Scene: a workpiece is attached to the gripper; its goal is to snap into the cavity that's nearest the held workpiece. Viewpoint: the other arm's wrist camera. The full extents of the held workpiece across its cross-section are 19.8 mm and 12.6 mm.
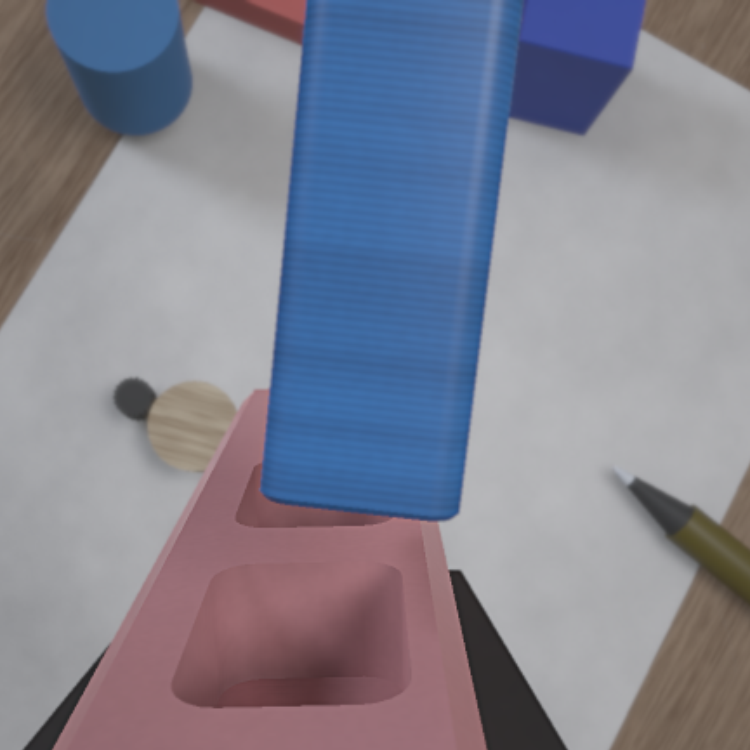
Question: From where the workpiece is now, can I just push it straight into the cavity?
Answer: No. Swing the workpiece's rear end 8° left and 6° toward the camera, pivoting on its tip. Turn it 3° counterclockwise, as seen from its rear end. Move the workpiece 4.9 mm left and 2.4 mm toward the camera. Then push it straight in.

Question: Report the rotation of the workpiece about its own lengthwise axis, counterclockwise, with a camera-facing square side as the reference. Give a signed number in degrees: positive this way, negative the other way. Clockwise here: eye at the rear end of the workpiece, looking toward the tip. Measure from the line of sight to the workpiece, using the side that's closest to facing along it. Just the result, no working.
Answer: -1
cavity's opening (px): (299, 623)
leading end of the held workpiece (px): (364, 482)
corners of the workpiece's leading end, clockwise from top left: (296, 450), (441, 467), (453, 524), (262, 502)
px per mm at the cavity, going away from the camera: 6.3
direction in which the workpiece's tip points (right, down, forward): [-0.11, 0.98, 0.14]
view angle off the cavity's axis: 64°
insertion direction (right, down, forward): [0.03, 0.97, 0.25]
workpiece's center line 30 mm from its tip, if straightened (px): (351, 27)
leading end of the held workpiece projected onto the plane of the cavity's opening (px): (367, 605)
